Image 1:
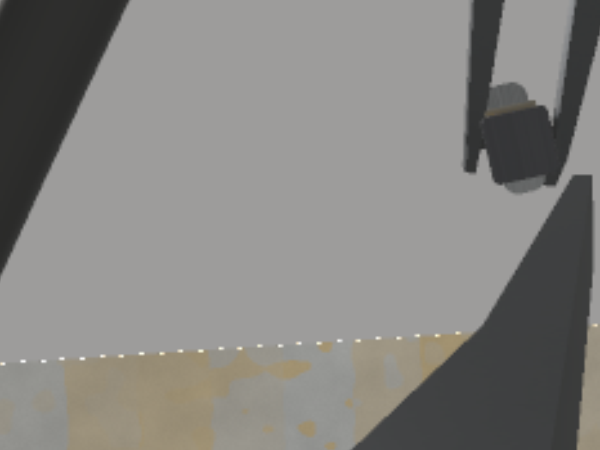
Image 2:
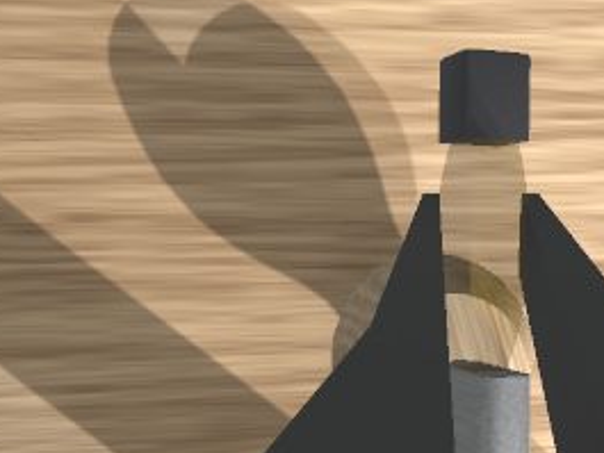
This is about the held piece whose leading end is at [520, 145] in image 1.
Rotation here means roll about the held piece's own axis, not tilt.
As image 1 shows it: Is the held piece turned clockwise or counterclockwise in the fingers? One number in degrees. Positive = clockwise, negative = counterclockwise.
-22.1

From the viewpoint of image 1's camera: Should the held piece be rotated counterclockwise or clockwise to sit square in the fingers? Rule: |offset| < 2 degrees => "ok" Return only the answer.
clockwise

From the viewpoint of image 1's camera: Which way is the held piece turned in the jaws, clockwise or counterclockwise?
counterclockwise

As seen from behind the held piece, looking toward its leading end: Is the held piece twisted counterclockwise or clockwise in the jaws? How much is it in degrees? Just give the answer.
22.1 degrees clockwise

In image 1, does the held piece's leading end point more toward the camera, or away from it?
toward
